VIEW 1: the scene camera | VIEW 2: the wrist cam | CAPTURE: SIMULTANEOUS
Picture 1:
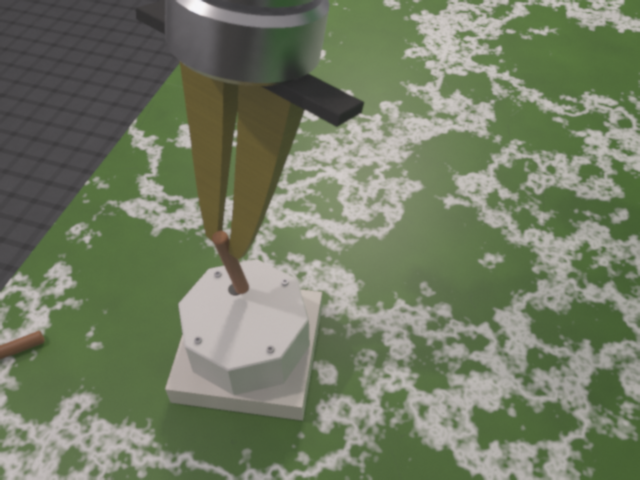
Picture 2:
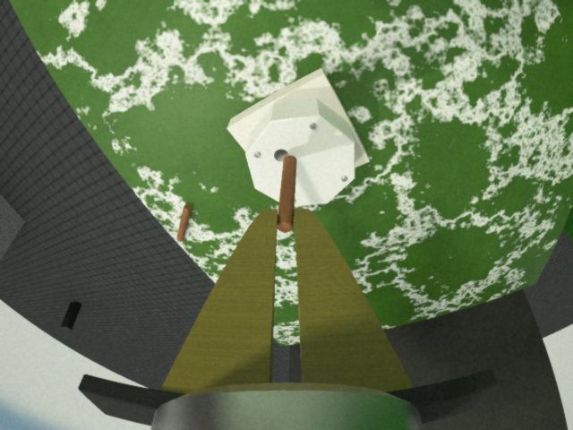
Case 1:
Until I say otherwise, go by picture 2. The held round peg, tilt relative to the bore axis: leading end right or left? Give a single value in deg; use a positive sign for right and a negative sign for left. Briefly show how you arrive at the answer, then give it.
Leading end at [290, 159]
50 mm back along its center line: [285, 221]
If it were straight, that would be at [289, 212]
The difference has a component of 3.4 px left
At about 1.92 px/mm, that's 3.4 / 1.92 = 1.8 mm
Its tail end leans asin(1.8 / 50) = 2° that way, so its leading end points right
Final answer: 2
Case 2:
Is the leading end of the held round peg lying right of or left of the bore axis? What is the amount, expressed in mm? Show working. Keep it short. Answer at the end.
Leading end at [290, 159], bore at [281, 155]
Gap along the axis ≈ 5.5 mm
Pushed straight in, it lands at [290, 155]
Its miss has a component of 8.9 px right
Scale that way ≈ 1.52 px/mm
Offset = 8.9 / 1.52 = 5.9 mm
Final answer: Right, 5.9 mm
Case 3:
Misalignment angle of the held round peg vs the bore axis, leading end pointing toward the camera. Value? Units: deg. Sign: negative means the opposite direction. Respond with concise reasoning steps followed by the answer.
If it were straight, the held round peg would be seen about 33° from end-on
It's seen about 41° from end-on
Its tail end leans 41 - 33 = 8° away from the camera, so its leading end points toward the camera
Final answer: 8
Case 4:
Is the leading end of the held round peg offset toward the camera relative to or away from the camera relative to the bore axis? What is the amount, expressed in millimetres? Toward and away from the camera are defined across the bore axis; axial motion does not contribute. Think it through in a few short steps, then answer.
Picture 2: leading end at [290, 159], bore at [281, 155]
Picture 1: leading end at [242, 288], bore at [235, 289]
Let g be the gap along the axis, d the offset away from picture 2's camera, and s the offset to the right in picture 2
s ≈ 5.9 mm
In picture 2 it looks 2.2 mm out along the axis: 0.53 g + 0.85 d - 0.02 s = 2.2
In picture 1 it looks -0.3 mm out along the axis: 0.59 g - 0.48 d - 0.66 s = -0.3
Solving: g = 5.5 mm, d = -0.7 mm
Final answer: Toward, 0.7 mm
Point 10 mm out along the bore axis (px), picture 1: [234, 279]
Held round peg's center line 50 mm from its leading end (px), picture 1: [221, 241]
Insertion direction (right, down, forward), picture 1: [0.01, 0.64, 0.77]
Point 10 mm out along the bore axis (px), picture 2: [280, 163]
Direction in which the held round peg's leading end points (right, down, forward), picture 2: [0.06, -0.79, 0.62]
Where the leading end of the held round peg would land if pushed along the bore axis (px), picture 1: [243, 293]
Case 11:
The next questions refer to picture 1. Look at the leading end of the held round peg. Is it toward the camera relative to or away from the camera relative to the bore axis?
Toward
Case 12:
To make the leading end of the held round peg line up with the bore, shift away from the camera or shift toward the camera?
Away
